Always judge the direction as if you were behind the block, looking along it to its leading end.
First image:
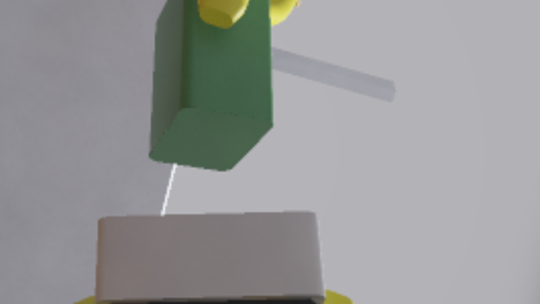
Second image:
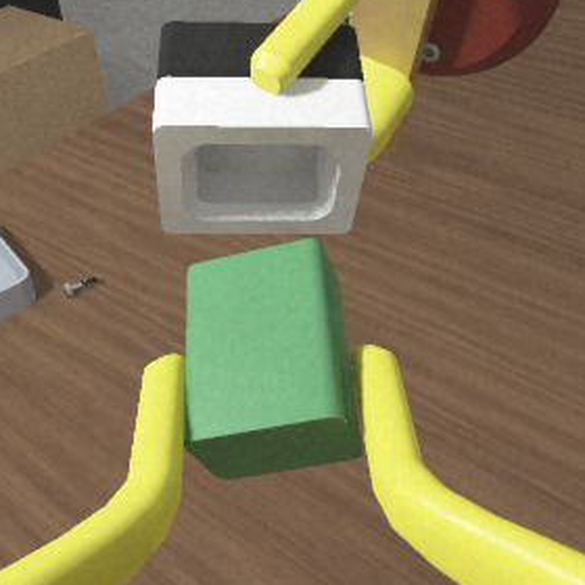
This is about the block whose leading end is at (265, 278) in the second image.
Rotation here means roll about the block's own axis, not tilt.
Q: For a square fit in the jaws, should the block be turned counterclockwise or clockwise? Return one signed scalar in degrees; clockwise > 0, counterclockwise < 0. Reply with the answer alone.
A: +16
